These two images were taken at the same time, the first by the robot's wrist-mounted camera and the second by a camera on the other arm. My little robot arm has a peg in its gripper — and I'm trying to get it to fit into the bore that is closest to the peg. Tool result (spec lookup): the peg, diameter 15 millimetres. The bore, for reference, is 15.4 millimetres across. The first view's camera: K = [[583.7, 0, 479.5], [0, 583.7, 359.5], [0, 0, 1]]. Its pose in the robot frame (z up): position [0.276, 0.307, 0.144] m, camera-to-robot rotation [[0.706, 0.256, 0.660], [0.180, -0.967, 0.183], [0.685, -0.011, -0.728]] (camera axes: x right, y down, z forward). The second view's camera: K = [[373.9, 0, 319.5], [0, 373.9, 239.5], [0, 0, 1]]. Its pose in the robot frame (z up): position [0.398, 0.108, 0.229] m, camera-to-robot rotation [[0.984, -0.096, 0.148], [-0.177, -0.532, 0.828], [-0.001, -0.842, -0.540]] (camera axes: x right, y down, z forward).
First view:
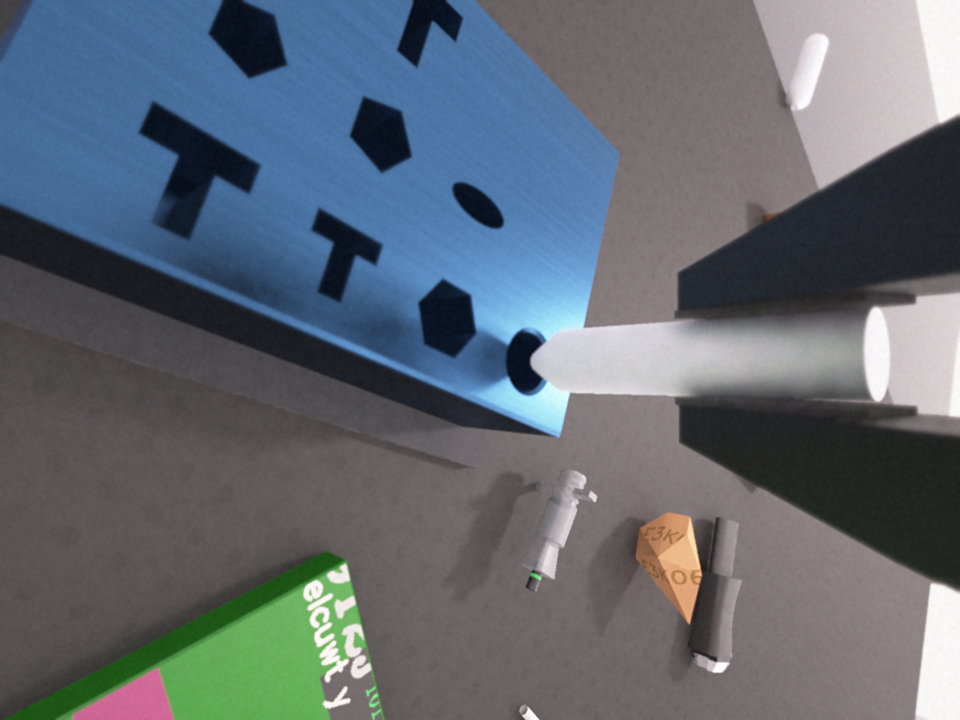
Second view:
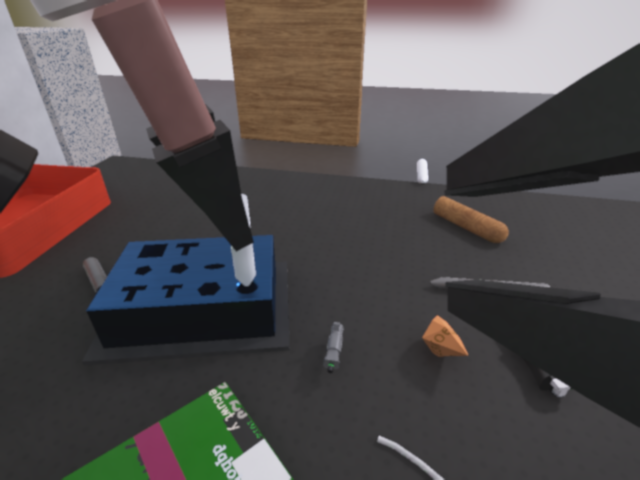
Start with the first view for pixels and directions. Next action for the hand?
It's lined up and straight, so guide it straight in.
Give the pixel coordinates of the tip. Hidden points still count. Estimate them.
(536, 361)
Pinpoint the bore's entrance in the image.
(529, 361)
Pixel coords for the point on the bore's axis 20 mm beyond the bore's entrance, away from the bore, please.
(595, 361)
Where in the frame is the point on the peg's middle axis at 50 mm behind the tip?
(739, 357)
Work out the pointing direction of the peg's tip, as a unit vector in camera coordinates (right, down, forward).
[-0.69, 0.02, 0.72]
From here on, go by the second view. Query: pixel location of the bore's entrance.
(247, 286)
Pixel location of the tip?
(246, 284)
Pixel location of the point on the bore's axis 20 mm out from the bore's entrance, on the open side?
(244, 265)
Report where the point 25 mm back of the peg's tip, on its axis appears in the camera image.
(243, 257)
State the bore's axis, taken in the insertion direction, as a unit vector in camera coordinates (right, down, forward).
[0.00, 0.84, 0.54]
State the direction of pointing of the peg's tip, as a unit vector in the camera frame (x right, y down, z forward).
[0.00, 0.85, 0.53]
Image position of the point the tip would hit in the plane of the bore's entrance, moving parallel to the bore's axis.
(247, 286)
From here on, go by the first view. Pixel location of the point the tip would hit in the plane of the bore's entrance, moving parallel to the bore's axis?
(529, 361)
